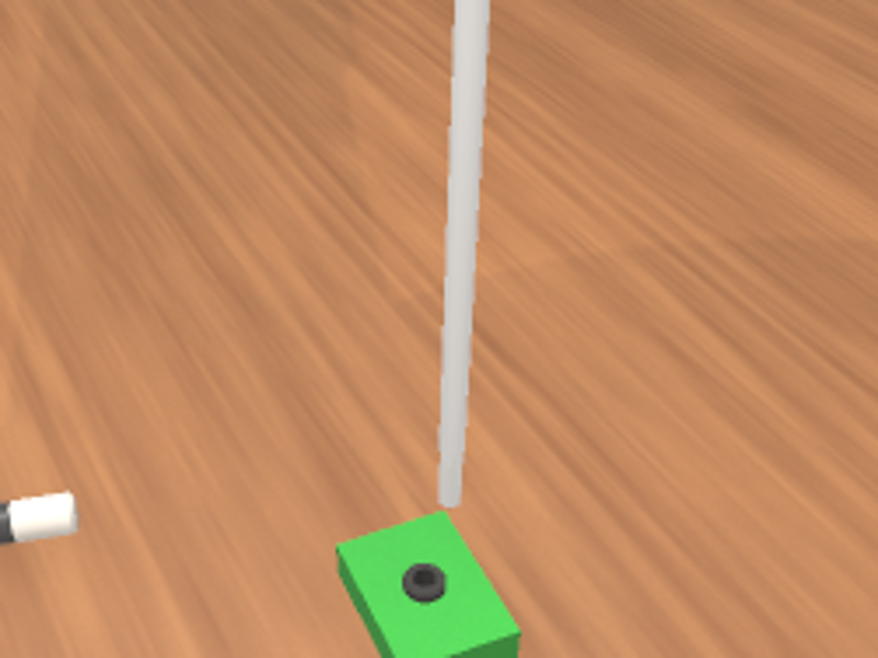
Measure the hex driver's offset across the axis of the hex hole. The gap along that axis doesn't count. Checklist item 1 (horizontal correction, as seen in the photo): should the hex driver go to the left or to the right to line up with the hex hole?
Left
